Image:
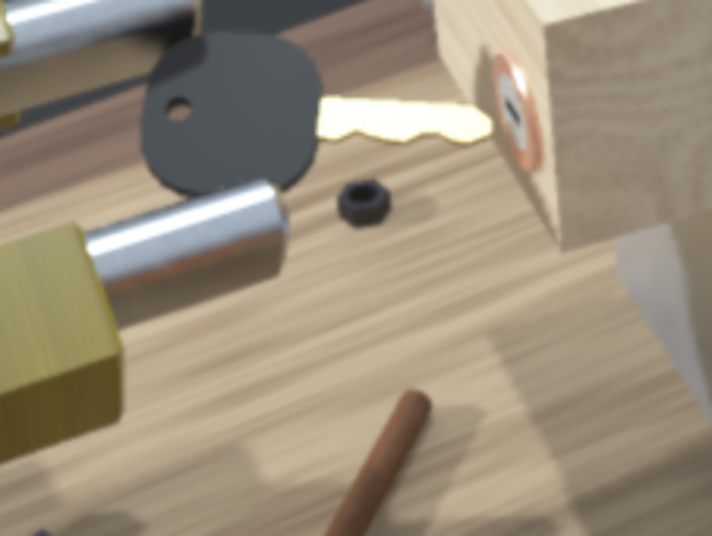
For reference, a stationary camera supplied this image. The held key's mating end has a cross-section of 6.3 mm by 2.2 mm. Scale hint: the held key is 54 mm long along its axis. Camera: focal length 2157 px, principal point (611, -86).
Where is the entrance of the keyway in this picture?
(512, 111)
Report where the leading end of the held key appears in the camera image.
(490, 129)
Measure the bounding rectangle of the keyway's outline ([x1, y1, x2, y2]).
[505, 94, 520, 129]
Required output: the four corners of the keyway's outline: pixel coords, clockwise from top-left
(505, 94), (519, 116), (520, 129), (506, 107)
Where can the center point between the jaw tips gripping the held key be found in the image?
(234, 112)
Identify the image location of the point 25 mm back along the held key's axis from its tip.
(329, 121)
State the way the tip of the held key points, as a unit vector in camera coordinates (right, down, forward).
[1.00, 0.06, 0.02]
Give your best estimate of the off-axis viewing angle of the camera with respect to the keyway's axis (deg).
77 deg
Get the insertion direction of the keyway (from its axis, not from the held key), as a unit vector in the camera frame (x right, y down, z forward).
[0.93, -0.22, 0.30]
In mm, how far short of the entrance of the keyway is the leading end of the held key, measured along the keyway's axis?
3.6 mm
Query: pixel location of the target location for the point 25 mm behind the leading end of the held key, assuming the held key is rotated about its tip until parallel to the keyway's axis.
(335, 171)
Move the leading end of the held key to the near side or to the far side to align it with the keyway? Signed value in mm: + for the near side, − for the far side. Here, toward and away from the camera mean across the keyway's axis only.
2.5
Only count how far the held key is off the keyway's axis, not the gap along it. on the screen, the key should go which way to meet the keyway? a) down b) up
b
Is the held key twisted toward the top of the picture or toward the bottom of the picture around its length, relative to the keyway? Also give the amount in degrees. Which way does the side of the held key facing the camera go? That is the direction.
Unclear from this view: probably between 2 deg down and 38 deg down. A closer look or another angle would help.
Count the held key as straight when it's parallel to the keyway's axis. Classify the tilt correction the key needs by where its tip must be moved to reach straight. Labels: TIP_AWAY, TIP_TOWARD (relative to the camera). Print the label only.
TIP_AWAY
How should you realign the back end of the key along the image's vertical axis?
Tilt it down
